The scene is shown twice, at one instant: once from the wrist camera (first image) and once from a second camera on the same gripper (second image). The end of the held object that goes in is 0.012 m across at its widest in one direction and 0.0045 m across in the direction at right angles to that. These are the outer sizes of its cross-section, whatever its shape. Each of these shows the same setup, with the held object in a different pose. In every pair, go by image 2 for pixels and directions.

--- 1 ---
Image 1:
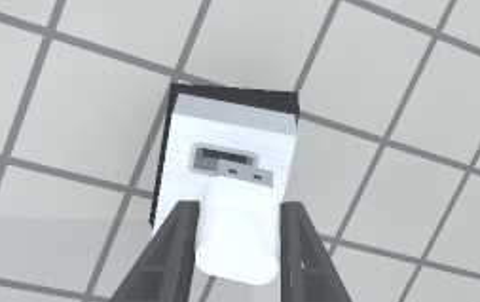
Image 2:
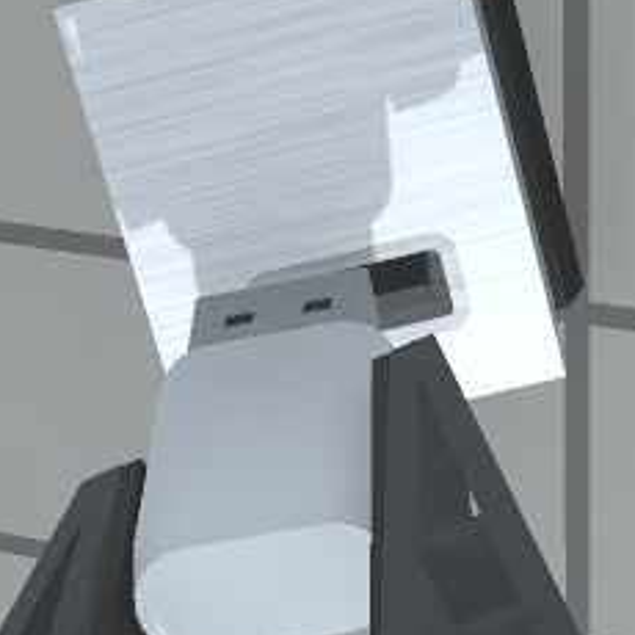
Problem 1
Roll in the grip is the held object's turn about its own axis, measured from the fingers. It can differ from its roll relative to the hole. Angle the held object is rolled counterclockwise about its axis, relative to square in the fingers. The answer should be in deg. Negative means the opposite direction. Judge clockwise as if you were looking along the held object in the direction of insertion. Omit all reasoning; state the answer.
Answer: -14

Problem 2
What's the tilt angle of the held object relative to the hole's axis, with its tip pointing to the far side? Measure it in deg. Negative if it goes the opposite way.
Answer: 0
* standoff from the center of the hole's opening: 1.5 mm

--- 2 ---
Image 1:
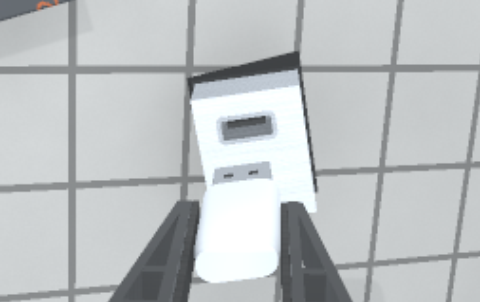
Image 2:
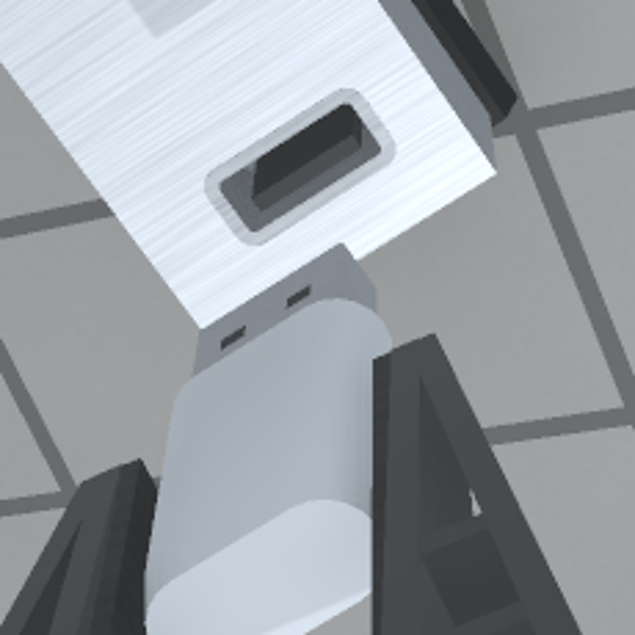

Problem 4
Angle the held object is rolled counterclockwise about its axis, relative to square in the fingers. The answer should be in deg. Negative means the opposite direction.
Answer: 9

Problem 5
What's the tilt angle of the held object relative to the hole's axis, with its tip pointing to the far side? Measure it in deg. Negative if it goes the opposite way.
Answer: 0
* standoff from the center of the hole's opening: 29.9 mm

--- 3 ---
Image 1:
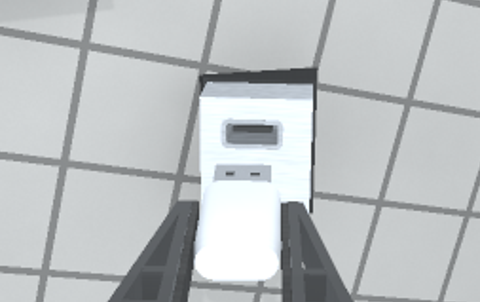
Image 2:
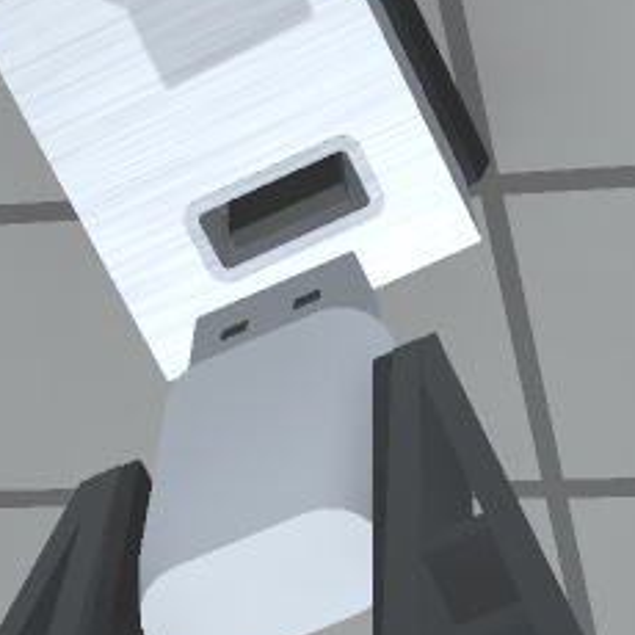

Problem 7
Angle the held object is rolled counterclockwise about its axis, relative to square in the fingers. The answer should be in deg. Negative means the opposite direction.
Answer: 0

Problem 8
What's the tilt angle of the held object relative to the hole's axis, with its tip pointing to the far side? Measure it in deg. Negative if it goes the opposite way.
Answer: 1
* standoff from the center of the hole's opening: 23.5 mm

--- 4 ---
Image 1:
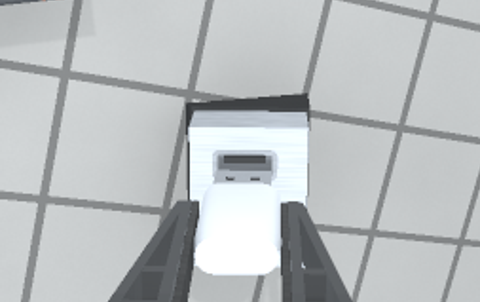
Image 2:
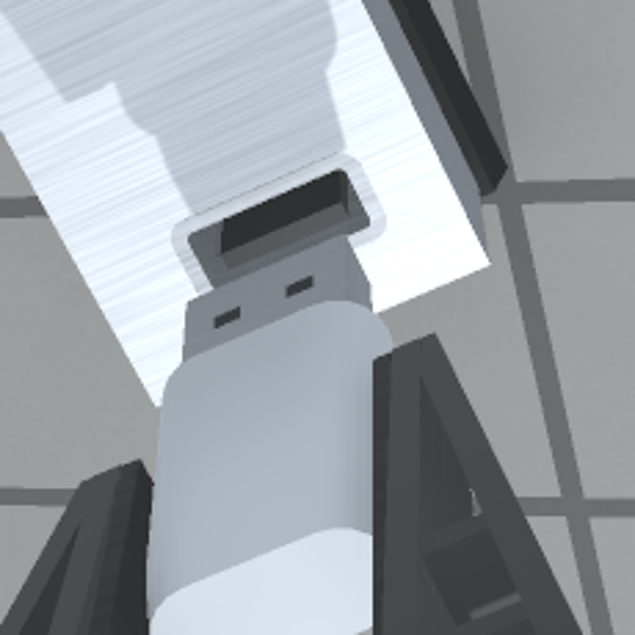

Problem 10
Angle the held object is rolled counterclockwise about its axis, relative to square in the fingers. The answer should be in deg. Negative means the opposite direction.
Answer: 0

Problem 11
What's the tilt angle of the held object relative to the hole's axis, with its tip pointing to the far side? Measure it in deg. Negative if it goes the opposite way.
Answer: 0
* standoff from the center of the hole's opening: 10.5 mm
